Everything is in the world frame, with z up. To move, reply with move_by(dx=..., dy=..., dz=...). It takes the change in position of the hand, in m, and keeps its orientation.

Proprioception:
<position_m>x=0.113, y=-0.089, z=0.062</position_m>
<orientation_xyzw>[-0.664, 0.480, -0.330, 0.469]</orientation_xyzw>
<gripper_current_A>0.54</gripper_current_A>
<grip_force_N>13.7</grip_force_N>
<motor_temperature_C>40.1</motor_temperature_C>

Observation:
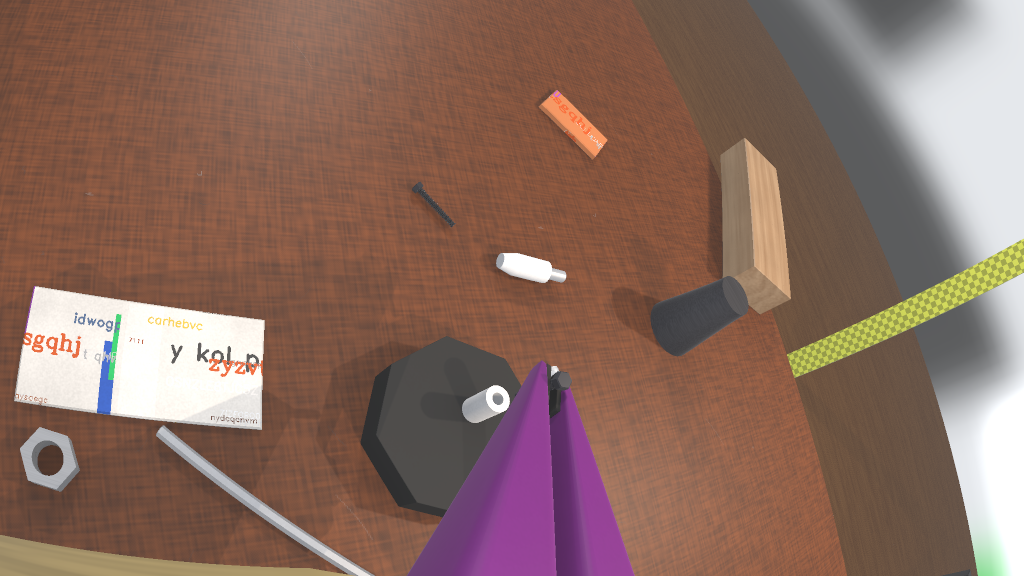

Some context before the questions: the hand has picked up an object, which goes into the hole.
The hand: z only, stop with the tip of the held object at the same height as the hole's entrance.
move_by(dx=0.000, dy=0.000, dz=-0.016)
